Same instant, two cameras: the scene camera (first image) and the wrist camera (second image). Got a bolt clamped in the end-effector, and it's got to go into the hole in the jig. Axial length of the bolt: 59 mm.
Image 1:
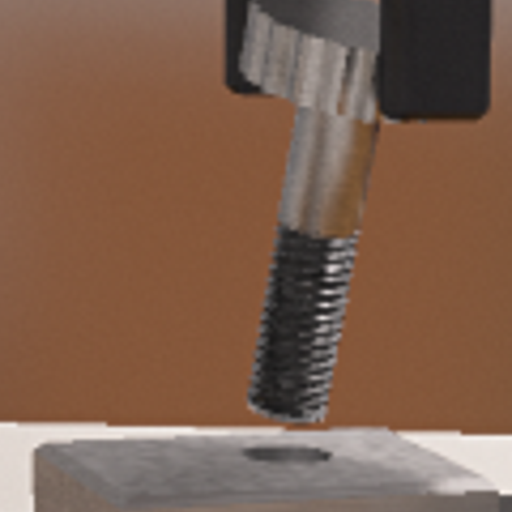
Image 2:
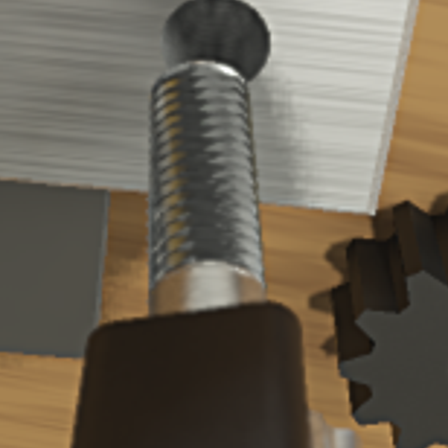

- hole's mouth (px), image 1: [287, 454]
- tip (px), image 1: [285, 408]
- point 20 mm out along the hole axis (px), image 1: [288, 320]
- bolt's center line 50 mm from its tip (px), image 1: [344, 81]
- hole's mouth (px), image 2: [215, 44]
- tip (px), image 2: [199, 96]
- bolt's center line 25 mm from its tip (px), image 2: [206, 268]
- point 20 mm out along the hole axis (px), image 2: [213, 132]
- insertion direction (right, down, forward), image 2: [0.00, -0.46, 0.89]
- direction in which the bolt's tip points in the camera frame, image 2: [-0.05, -0.66, 0.75]
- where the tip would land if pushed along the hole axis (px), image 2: [200, 65]
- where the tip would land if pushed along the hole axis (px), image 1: [284, 458]
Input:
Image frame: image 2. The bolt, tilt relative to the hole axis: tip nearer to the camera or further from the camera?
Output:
nearer
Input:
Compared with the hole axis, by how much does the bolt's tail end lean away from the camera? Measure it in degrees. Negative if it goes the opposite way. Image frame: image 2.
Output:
14
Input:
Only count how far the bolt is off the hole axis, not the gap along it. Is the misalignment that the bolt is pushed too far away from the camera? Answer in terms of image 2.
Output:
Yes
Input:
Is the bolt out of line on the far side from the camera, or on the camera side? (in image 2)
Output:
On the far side from the camera, 3 mm.
